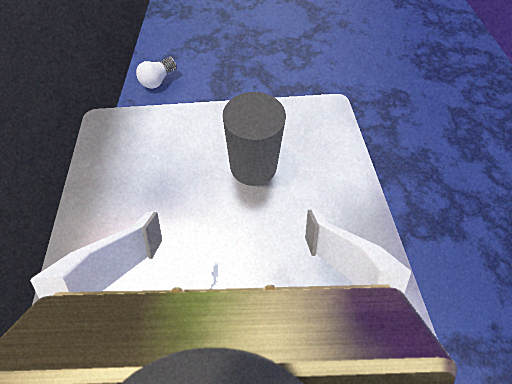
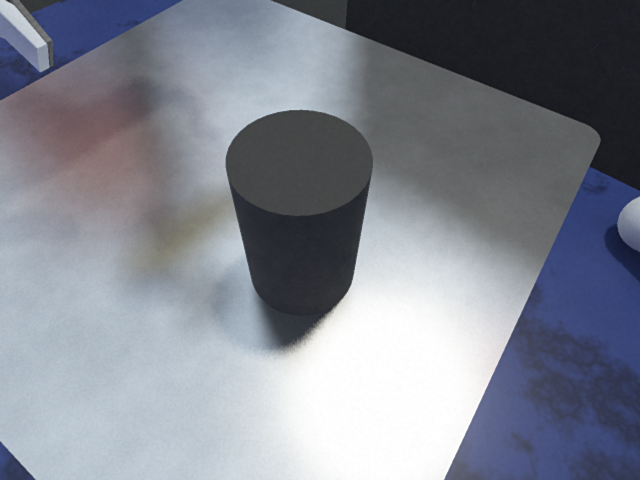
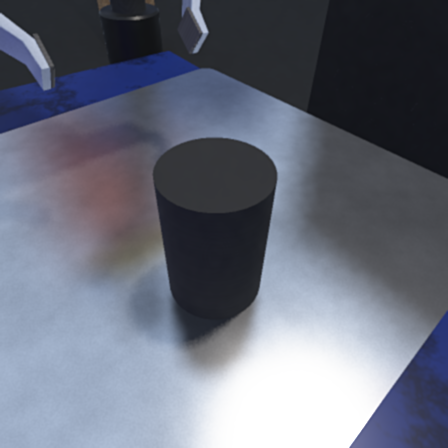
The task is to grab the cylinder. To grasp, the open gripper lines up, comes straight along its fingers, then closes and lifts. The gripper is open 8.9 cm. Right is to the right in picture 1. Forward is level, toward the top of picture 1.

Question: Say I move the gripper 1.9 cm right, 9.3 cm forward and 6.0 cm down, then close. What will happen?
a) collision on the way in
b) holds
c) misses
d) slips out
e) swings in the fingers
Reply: b
